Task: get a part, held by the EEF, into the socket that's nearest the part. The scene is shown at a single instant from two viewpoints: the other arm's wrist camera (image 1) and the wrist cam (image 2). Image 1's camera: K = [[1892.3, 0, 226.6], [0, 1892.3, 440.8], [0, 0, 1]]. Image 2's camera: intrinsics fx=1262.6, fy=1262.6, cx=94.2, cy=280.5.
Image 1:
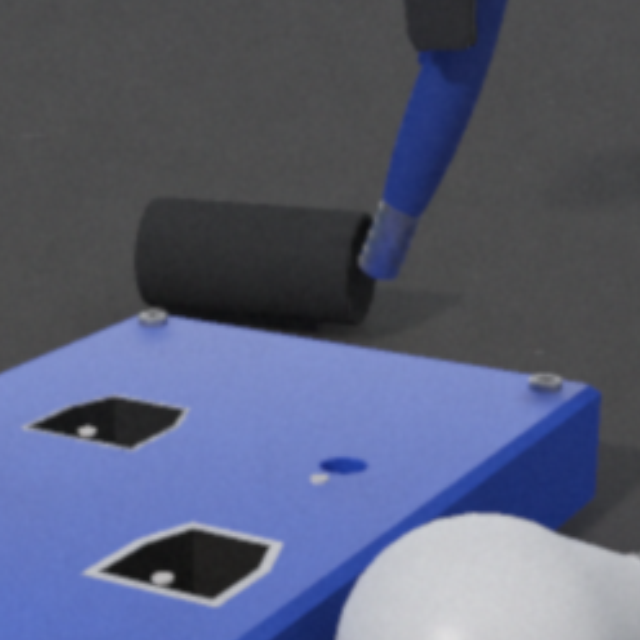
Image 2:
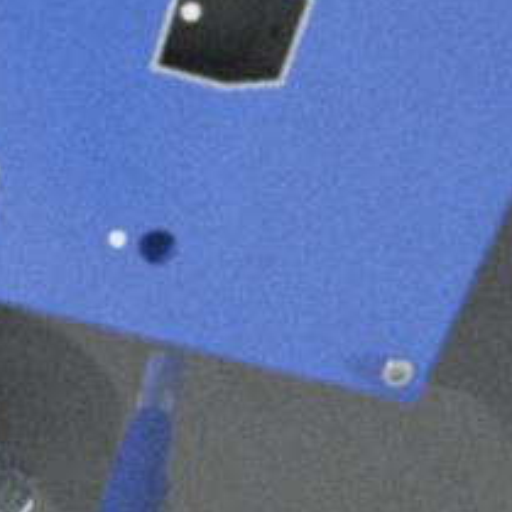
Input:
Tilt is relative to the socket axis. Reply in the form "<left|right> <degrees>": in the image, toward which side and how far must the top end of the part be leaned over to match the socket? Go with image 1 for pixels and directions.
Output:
left 17
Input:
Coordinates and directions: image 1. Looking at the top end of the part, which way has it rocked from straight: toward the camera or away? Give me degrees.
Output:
Toward the camera, 19°
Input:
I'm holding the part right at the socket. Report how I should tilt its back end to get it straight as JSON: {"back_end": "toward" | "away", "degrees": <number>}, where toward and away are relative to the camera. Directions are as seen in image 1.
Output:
{"back_end": "away", "degrees": 19}
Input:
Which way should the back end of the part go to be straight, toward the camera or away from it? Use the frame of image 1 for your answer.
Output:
Away from the camera, by 19°.
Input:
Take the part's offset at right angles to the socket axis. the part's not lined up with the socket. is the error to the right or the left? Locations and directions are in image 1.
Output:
to the right
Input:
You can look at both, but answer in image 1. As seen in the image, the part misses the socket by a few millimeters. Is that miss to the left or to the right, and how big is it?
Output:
To the right, 3.6 mm
